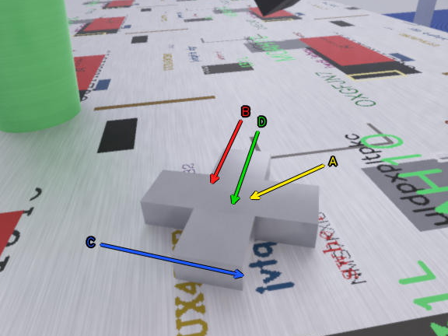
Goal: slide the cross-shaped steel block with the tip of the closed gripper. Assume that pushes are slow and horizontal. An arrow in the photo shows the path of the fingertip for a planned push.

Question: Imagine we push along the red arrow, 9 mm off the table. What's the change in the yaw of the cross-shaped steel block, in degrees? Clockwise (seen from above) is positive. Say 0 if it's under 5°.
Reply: -18
